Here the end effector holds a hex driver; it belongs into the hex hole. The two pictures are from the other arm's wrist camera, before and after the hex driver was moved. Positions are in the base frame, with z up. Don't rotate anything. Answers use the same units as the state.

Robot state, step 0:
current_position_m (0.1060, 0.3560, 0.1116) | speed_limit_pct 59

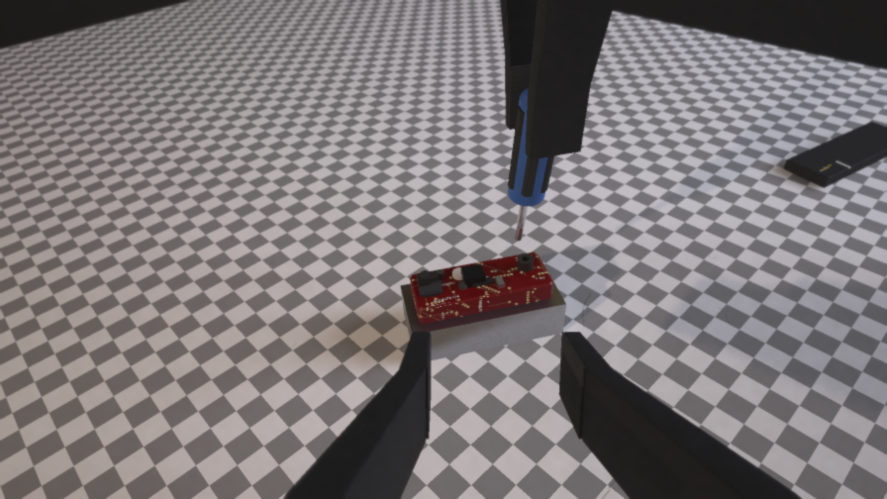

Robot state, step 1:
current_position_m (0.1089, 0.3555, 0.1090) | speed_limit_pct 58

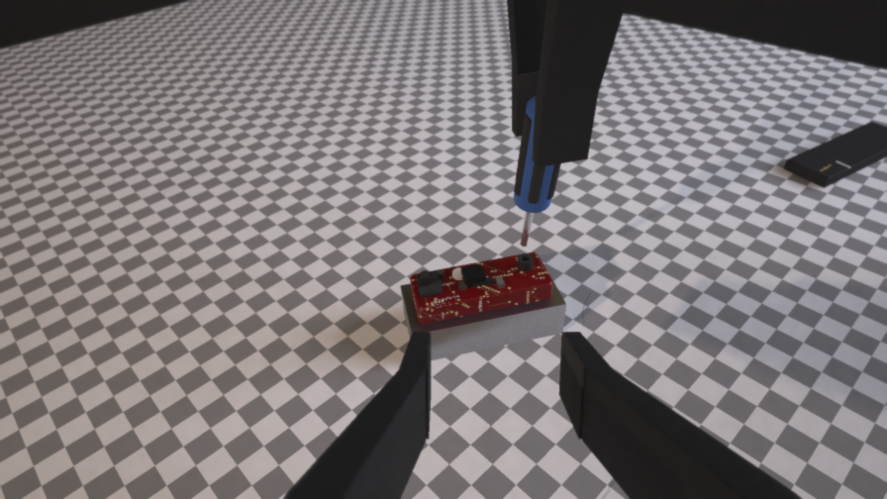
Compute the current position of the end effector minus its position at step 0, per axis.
(0.0029, -0.0005, -0.0026)
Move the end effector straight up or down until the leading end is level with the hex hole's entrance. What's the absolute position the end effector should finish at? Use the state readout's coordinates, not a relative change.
(0.1089, 0.3555, 0.1026)
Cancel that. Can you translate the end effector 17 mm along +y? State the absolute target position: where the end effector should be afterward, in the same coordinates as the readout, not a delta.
(0.1089, 0.3725, 0.1090)
